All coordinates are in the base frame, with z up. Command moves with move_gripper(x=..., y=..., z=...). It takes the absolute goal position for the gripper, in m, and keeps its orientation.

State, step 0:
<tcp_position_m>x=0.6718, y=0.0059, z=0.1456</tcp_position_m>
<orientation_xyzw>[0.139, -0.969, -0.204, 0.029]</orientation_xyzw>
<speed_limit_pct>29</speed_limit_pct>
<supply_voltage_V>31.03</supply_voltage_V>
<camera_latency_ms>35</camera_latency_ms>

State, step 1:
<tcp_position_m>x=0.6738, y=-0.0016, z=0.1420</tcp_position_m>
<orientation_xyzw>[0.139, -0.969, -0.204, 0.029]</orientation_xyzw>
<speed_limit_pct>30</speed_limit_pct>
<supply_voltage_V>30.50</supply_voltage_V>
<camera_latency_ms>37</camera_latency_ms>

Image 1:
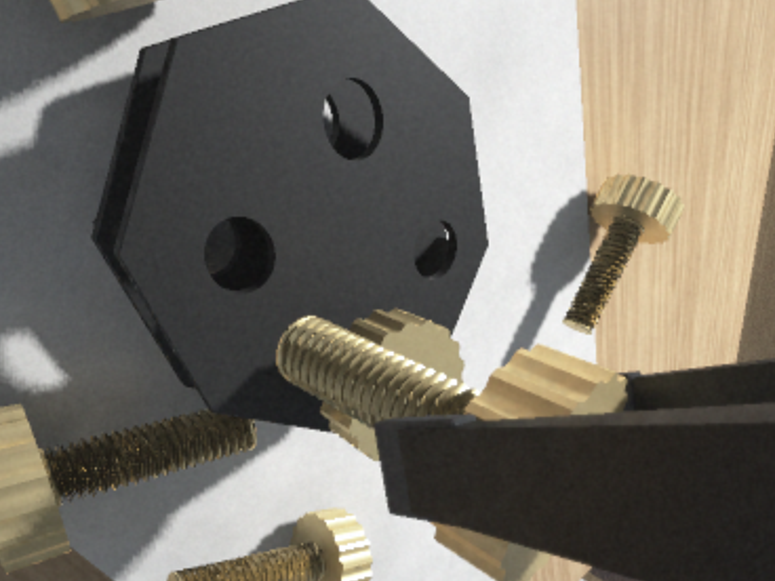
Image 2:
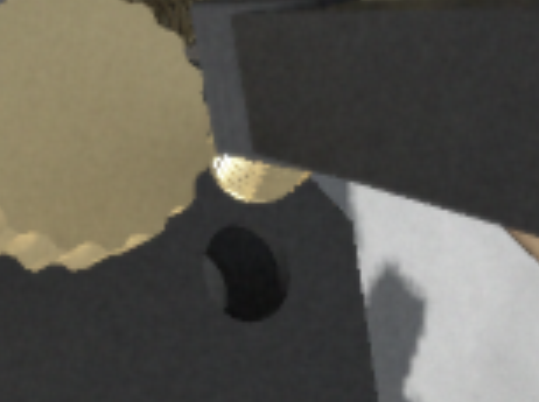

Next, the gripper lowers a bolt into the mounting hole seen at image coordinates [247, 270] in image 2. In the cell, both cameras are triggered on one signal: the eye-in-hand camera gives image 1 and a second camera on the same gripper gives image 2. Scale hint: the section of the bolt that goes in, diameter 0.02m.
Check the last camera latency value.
37 ms
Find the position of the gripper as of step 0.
x=0.6718, y=0.0059, z=0.1456
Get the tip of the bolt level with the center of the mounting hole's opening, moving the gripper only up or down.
move_gripper(x=0.6738, y=-0.0016, z=0.1149)
